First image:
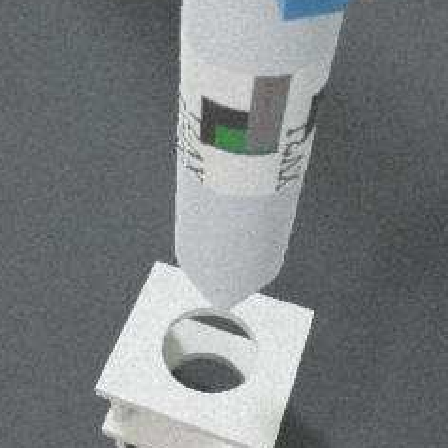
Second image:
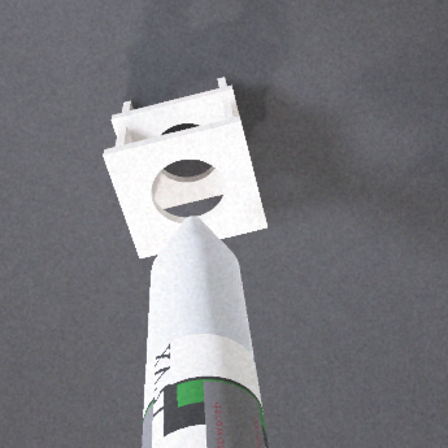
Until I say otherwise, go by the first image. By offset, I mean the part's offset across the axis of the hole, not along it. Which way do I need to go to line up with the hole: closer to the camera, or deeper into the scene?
Closer to the camera.
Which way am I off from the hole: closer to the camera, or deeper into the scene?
Deeper into the scene.
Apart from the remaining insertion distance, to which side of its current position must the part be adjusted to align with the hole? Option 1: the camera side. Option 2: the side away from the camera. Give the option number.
1
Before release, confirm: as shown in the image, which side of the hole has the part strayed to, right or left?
Right
